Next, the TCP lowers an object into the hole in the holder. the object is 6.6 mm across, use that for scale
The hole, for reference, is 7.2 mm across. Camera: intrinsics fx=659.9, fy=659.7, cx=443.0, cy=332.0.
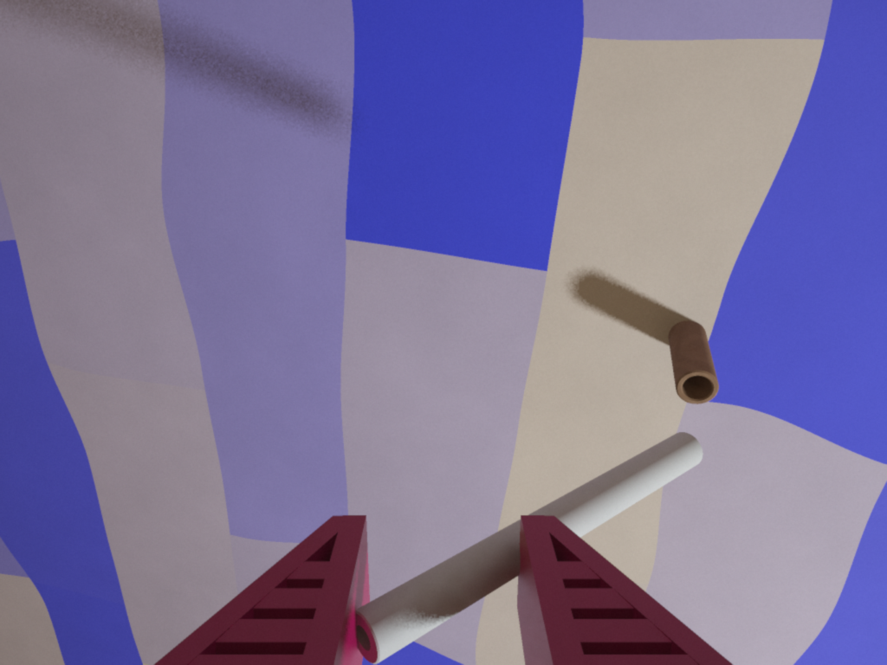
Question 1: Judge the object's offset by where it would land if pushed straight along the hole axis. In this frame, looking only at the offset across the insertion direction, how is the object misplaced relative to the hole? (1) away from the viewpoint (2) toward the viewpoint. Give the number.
2
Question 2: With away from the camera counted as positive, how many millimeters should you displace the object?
18.1 mm
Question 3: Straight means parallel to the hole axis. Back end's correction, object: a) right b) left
a
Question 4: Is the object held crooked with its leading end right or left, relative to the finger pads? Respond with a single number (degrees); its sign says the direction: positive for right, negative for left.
+51
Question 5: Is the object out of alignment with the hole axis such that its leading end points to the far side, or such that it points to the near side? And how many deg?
far side, 20°
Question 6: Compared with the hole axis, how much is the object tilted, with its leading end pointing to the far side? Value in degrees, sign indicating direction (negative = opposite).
+20
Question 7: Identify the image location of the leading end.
x=686, y=449
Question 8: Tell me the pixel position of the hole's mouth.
x=697, y=388
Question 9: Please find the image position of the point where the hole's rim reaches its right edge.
x=712, y=386
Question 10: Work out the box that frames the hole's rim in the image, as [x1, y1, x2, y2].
[682, 376, 712, 399]
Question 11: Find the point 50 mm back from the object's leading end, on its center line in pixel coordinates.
x=488, y=564
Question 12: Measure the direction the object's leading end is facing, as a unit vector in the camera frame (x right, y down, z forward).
[0.77, -0.22, 0.60]
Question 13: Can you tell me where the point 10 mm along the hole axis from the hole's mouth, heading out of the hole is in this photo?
x=701, y=411
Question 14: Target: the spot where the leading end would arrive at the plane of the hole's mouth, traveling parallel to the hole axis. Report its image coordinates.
x=668, y=329
